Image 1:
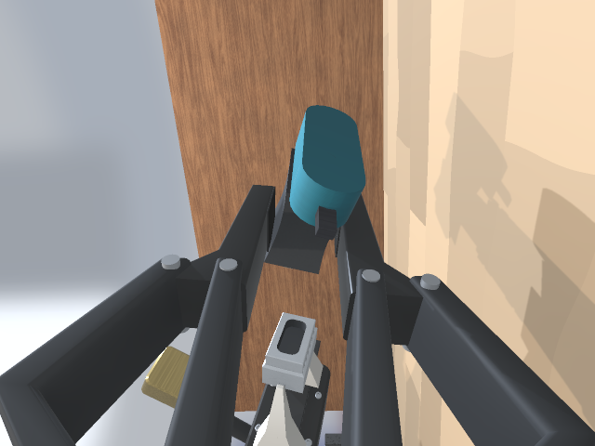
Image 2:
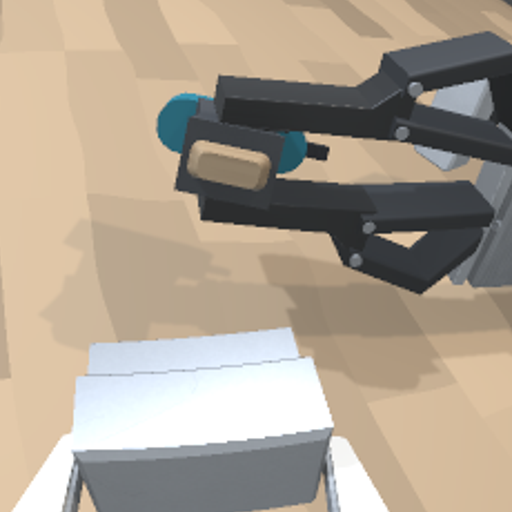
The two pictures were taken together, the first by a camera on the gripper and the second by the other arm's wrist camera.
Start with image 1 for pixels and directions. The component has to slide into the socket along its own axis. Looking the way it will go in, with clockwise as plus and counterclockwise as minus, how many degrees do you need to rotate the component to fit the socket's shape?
+13°

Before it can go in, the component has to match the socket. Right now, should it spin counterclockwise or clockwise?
clockwise

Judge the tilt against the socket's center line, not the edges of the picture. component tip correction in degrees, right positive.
13

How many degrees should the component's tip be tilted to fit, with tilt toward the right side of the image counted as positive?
13°

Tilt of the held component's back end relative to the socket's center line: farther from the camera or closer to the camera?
Closer

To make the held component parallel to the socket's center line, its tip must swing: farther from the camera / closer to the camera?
Closer

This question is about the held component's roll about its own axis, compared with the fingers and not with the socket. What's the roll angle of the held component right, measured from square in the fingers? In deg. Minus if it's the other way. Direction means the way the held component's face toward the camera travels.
1

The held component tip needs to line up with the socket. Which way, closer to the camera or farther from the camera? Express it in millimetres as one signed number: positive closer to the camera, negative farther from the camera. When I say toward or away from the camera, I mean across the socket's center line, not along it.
-15.2

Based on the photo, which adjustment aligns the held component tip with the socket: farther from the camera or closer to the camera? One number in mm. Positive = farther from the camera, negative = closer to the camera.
15.2

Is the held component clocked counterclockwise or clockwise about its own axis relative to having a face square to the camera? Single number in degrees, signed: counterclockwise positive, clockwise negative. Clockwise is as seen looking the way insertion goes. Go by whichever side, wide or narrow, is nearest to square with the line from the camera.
12

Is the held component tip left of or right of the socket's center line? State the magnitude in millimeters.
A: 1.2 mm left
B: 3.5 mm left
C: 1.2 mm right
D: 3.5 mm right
B

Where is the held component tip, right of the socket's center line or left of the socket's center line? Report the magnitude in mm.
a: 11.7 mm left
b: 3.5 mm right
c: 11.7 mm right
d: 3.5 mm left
d
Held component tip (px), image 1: (289, 252)
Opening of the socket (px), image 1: (292, 335)
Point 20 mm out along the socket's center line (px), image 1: (293, 311)
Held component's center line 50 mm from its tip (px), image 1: (325, 160)
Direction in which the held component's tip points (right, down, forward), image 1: [-0.27, 0.70, 0.66]
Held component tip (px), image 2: (228, 170)
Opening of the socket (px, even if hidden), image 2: (193, 374)
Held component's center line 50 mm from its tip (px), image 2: (232, 132)
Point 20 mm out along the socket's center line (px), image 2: (185, 300)
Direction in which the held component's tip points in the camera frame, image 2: [-0.04, 0.18, -0.98]
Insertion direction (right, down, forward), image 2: [0.12, 0.42, -0.90]
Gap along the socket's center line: 70.4 mm
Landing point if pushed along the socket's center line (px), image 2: (278, 365)
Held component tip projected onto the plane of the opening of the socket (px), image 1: (284, 357)

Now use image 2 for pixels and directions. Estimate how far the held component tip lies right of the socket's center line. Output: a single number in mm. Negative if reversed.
15.5

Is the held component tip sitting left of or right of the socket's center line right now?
Right
